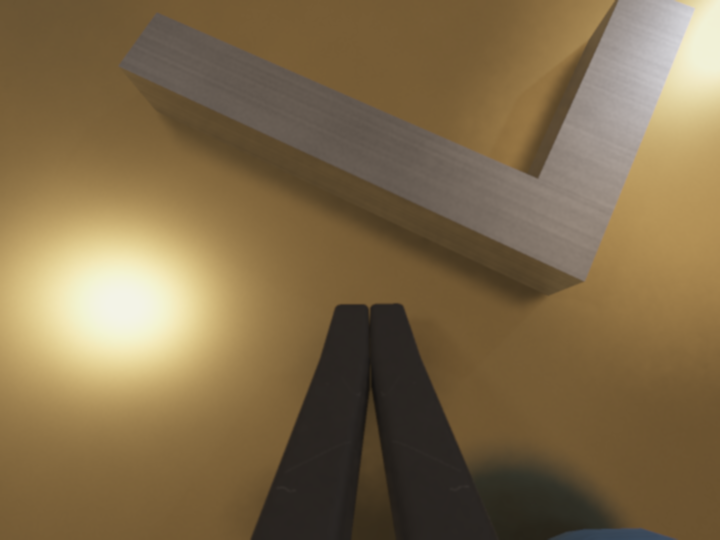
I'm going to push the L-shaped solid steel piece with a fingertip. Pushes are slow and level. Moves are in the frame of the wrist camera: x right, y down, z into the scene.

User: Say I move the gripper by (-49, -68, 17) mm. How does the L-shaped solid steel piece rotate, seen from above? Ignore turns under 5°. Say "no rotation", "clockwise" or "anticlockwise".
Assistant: clockwise
